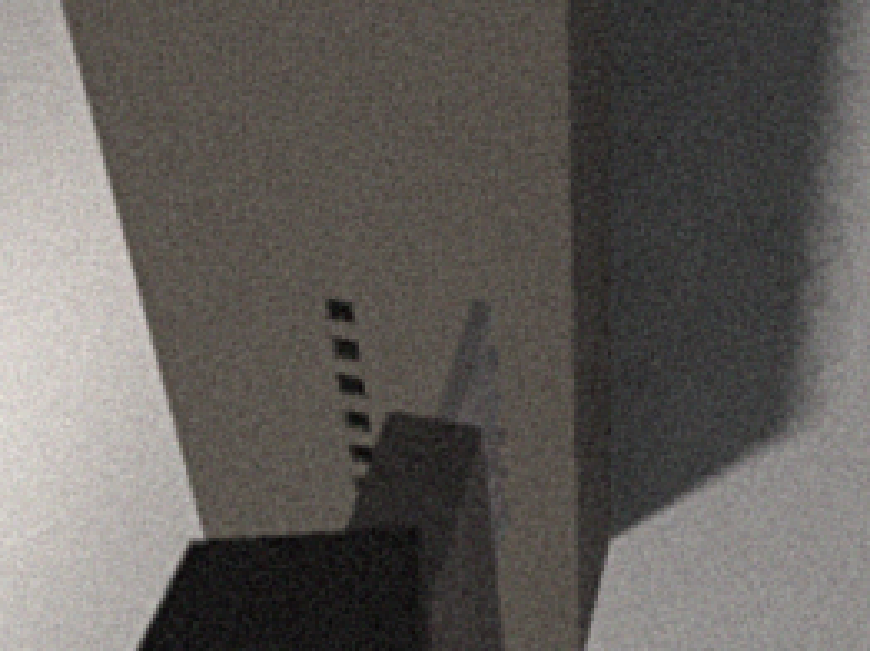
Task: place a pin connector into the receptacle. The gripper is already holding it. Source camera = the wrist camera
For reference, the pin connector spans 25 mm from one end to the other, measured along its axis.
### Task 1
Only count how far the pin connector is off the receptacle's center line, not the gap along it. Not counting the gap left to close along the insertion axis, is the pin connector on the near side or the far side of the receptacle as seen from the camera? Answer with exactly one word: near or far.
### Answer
near
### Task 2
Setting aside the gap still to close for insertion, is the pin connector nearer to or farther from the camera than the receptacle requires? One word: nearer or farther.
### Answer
nearer
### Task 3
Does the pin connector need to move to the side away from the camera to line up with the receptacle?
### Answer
Yes
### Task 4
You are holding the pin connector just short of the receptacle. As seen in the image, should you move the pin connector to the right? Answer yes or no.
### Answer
No
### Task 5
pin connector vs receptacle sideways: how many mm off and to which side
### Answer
7.8 mm, right
